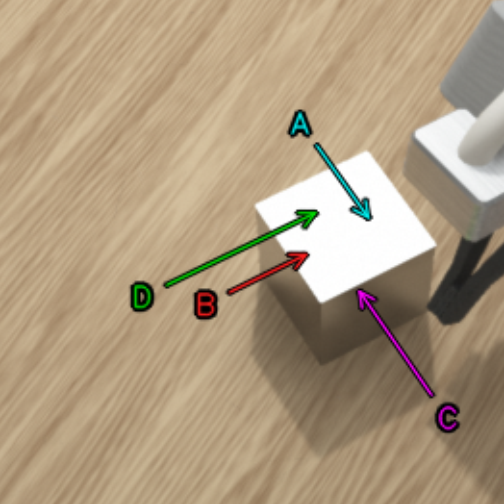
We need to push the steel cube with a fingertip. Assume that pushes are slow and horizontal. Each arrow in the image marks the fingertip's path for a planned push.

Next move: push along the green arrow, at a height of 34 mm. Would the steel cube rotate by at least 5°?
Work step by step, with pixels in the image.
The push goes from (166, 285) to (315, 213).
In the image, it goes mostly right.
The center of mass is at (344, 259).
The push's line passes above the center of mass.
Pushing right, above the center of mass, turns it clockwise.
Answer: Yes
